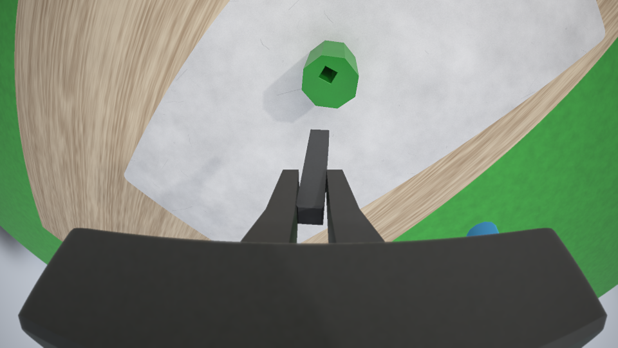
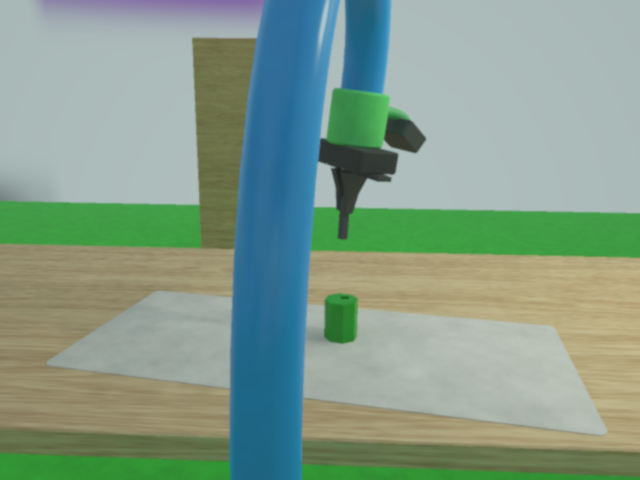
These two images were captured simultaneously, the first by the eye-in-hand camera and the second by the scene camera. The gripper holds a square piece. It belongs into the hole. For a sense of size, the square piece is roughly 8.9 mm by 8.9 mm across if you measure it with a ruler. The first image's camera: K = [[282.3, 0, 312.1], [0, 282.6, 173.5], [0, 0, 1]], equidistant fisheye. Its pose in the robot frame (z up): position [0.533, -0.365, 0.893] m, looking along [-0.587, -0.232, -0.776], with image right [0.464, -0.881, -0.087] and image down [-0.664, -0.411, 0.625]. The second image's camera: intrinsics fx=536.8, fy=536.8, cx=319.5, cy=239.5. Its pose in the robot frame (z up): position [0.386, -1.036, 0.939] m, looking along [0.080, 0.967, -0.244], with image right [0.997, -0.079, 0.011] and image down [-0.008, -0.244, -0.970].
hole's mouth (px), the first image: (328, 75)
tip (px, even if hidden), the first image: (319, 137)
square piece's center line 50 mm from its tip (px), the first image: (310, 208)
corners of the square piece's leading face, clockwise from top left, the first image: (312, 129), (328, 130), (327, 144), (312, 143)
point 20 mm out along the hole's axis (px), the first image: (326, 84)
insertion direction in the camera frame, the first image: [0.09, -0.62, 0.78]
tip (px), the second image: (342, 239)
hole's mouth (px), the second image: (344, 297)
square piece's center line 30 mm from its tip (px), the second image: (344, 215)
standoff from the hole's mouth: 78 mm
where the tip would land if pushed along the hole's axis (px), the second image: (341, 298)
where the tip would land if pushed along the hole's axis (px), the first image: (326, 81)
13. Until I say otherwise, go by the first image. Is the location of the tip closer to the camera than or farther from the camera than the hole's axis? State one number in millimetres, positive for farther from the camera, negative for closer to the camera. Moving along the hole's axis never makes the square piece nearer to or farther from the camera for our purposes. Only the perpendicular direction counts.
5
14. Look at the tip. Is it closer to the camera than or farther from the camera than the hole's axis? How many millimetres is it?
farther, 5 mm
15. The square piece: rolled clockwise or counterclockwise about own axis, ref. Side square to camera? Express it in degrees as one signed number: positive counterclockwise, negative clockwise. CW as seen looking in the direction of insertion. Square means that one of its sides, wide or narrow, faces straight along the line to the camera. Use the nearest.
5.5
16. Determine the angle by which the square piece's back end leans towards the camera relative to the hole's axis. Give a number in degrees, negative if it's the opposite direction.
3.1
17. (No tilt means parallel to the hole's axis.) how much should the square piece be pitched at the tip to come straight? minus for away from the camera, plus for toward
+3.1°
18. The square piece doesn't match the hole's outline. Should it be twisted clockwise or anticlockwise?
clockwise
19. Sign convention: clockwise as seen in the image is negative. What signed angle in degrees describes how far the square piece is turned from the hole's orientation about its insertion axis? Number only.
28.0
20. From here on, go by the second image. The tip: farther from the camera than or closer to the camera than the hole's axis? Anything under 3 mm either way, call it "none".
none
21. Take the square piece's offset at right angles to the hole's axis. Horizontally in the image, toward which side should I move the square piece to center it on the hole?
The right.
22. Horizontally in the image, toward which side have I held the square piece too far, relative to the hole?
The left.
